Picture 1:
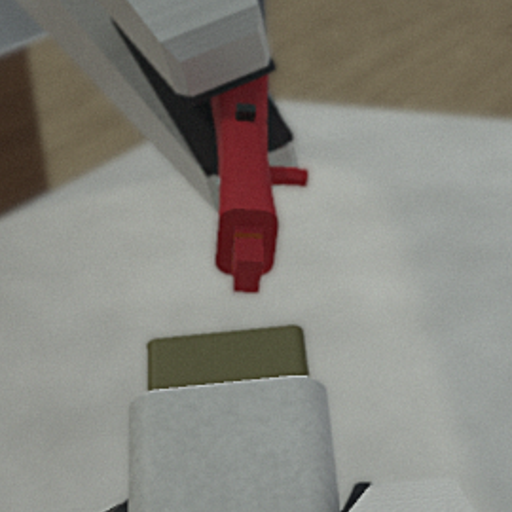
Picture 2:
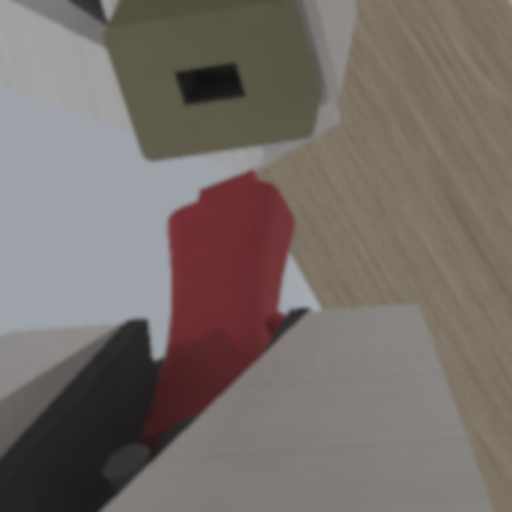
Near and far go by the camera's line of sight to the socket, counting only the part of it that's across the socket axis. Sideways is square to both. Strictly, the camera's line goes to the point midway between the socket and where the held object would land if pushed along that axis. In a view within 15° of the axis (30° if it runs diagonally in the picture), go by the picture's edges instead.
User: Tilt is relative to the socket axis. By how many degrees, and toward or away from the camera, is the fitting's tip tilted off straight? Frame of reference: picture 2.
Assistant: 3 degrees, away from the camera.
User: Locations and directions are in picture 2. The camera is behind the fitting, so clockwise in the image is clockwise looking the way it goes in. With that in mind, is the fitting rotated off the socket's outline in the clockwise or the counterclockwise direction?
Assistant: It's rotated off in the counterclockwise direction.
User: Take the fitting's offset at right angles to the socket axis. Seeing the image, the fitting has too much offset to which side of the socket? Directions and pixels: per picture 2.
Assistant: The right
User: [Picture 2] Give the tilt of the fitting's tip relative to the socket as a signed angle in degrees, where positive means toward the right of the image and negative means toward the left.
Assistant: -6°
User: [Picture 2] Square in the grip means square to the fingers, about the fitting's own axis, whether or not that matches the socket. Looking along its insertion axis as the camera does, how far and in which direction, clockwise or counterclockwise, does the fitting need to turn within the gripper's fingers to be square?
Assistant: It needs to turn 16° clockwise in the fingers.
